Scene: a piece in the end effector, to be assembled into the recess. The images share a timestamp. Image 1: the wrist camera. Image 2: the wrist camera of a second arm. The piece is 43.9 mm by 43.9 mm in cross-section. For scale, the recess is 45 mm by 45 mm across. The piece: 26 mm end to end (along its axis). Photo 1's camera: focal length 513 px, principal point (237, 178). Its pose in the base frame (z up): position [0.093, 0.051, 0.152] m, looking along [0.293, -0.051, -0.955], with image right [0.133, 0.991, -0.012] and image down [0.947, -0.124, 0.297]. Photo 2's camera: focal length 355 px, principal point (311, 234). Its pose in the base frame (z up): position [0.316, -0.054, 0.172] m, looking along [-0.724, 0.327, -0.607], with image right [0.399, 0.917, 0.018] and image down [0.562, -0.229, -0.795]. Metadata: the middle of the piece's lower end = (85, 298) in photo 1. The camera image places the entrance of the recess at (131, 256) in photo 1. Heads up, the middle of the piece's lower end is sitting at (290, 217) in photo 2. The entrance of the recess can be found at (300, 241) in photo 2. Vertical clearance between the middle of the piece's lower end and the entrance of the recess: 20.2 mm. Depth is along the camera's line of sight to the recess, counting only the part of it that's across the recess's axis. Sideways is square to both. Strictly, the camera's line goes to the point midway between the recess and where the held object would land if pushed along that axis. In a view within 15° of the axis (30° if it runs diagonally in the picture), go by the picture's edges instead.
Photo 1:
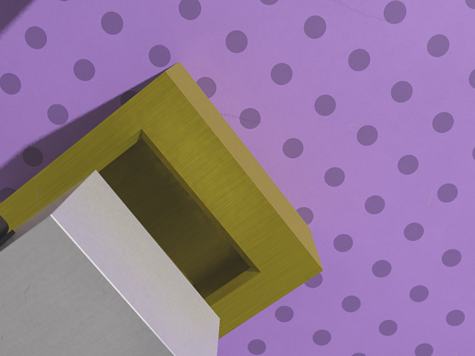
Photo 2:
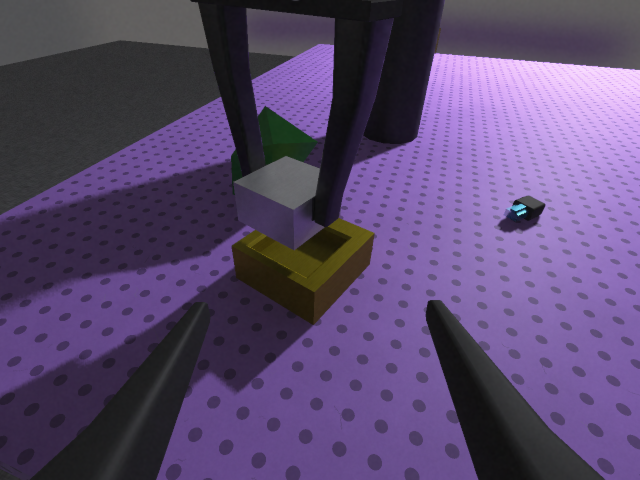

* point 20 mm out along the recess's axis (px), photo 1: (113, 294)
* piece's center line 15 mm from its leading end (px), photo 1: (62, 337)
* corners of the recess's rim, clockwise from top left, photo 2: (250, 245), (294, 213), (347, 237), (306, 275)
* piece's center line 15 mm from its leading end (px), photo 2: (289, 196)
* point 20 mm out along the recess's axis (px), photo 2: (299, 215)
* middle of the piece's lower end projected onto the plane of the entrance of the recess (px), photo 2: (290, 243)
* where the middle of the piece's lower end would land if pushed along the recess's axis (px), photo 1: (107, 259)
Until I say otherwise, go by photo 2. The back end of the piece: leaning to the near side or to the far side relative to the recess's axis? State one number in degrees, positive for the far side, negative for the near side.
0.1
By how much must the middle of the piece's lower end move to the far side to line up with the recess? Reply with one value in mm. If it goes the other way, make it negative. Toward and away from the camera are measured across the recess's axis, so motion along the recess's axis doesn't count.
2.3
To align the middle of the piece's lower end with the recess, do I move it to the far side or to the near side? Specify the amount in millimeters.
2.3 mm to the far side
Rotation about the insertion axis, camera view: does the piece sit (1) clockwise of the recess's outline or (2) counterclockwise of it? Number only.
1
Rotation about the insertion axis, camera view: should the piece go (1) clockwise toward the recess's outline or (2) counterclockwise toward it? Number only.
2
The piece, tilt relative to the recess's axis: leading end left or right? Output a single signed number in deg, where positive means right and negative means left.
0.1
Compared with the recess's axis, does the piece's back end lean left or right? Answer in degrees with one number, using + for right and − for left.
-0.1
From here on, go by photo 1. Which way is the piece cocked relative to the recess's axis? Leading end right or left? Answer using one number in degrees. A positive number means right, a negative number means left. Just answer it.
0.2
